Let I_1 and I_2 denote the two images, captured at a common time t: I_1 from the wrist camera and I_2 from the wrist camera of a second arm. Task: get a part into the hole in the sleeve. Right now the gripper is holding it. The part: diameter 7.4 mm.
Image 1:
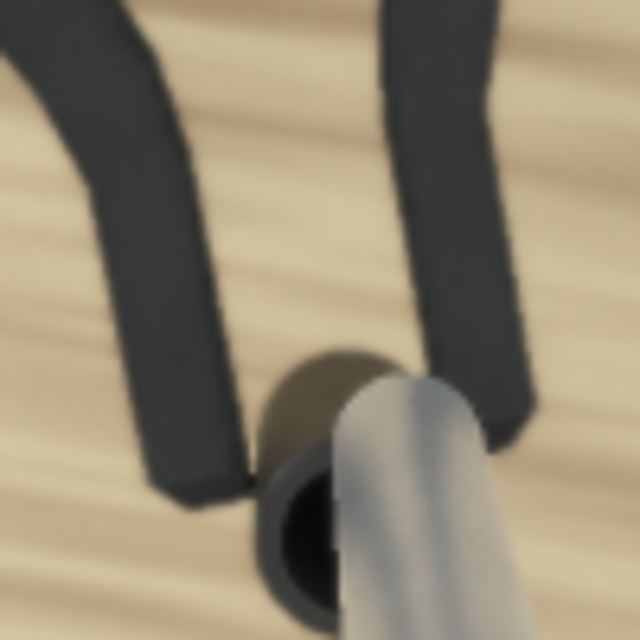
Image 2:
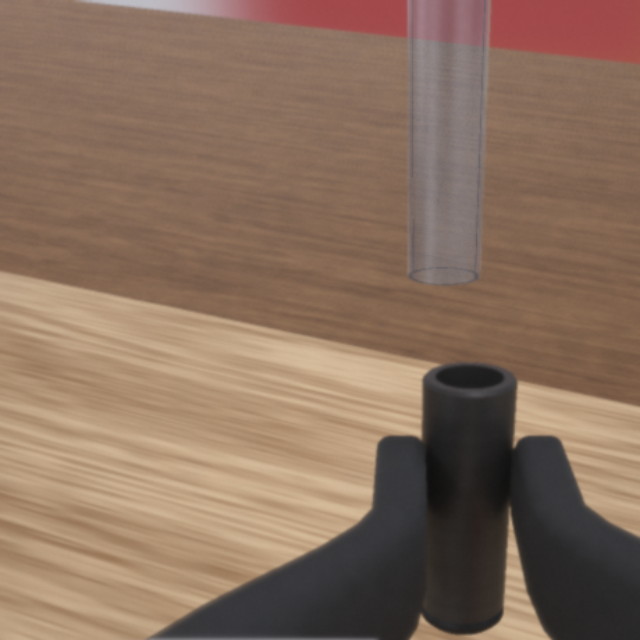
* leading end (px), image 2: [443, 275]
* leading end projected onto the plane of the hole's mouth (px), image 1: [400, 408]
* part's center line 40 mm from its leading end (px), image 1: [434, 611]
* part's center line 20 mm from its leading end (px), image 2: [448, 56]
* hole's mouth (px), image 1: [356, 539]
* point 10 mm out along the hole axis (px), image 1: [359, 575]
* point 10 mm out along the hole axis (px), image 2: [472, 290]
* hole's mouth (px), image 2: [469, 376]
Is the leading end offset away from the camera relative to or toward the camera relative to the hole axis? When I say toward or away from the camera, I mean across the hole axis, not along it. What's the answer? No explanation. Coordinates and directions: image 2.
toward
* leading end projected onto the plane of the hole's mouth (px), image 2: [441, 396]
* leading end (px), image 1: [407, 449]
